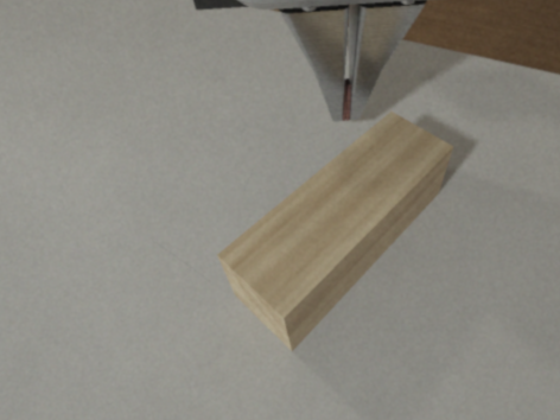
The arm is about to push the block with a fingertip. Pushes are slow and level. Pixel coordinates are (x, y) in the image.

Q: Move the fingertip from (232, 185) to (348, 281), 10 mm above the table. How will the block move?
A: It slides, and turns counterclockwise by about 45° (seen from above).
